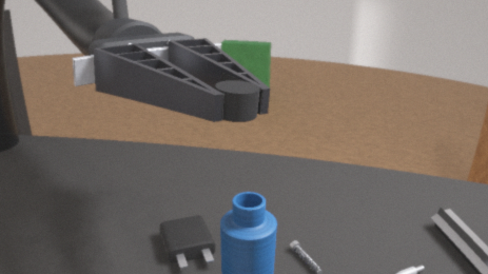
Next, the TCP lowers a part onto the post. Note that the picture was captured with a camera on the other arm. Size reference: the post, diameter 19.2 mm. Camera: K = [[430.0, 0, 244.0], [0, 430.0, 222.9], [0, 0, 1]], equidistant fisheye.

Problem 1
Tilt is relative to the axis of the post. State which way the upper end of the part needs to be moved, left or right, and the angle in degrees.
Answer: Left, 4 degrees

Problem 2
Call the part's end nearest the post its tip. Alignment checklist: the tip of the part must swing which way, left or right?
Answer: right

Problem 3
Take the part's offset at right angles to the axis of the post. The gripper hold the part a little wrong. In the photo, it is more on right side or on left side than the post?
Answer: Left side

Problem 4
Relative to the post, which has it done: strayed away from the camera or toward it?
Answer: away

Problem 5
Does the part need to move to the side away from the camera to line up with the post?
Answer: No
